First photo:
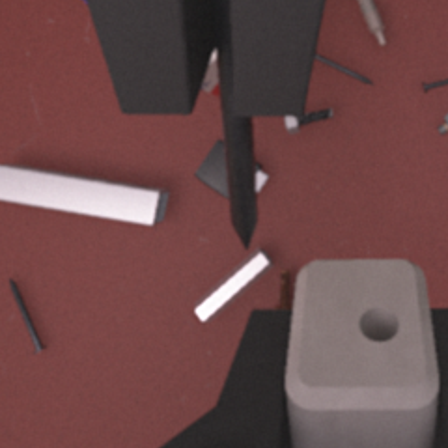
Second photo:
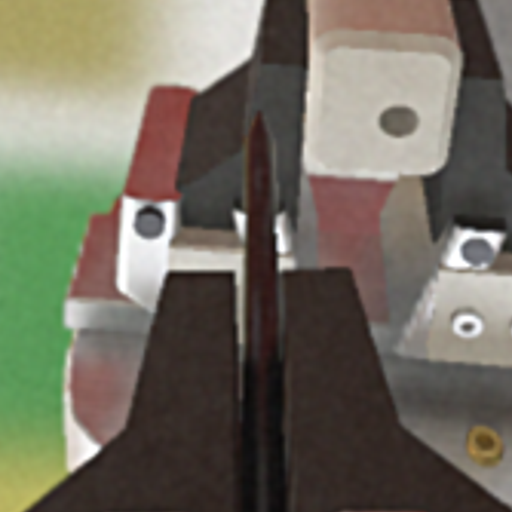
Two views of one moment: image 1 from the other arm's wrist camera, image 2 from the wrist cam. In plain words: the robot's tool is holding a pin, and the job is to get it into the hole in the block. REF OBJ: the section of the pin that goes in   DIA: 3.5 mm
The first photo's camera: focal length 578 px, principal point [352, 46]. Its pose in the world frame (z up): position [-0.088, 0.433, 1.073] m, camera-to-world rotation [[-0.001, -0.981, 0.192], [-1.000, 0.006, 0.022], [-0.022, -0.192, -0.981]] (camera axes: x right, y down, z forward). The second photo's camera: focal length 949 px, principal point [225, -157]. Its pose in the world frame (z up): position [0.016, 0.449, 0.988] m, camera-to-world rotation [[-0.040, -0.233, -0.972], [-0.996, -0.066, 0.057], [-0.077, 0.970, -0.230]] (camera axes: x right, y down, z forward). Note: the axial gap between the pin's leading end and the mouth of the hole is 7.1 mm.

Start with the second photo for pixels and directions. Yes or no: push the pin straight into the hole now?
No. Tilt the pin's rear end 3° left and 3° closer to the camera, pivoting on its tip. Move the pin 16.7 mm right and 7.7 mm farther from the camera. Then slide it straight in.
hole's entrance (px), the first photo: [379, 324]
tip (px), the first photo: [246, 248]
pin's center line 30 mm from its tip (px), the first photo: [232, 52]
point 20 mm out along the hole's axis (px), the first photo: [380, 203]
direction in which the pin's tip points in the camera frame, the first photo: [-0.04, 0.87, 0.50]
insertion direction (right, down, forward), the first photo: [0.01, 0.89, 0.45]
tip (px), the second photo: [259, 111]
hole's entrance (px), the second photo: [398, 121]
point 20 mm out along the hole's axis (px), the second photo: [415, 249]
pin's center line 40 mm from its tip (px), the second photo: [263, 470]
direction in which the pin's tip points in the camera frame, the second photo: [0.02, -0.46, 0.89]
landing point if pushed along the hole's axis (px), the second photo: [262, 72]
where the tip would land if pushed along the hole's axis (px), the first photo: [251, 286]
